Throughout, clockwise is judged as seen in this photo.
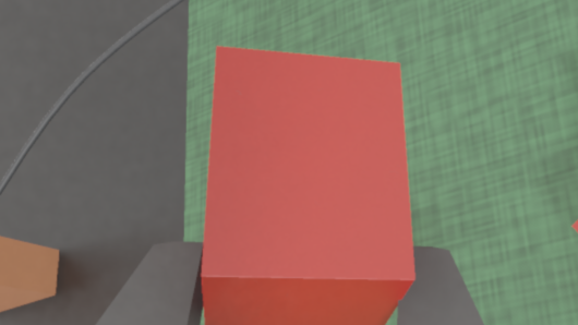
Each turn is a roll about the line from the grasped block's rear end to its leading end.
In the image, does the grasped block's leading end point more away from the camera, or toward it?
away
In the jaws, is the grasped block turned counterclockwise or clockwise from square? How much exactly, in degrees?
13.9° clockwise
